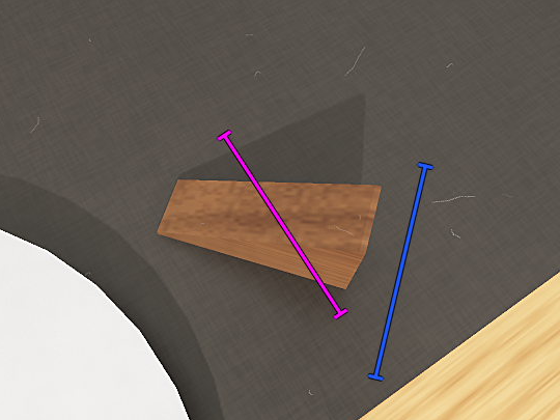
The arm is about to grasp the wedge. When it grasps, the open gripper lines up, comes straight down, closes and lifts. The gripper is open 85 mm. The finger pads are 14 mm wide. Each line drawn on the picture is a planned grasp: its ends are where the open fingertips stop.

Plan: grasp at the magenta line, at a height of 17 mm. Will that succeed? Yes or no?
No
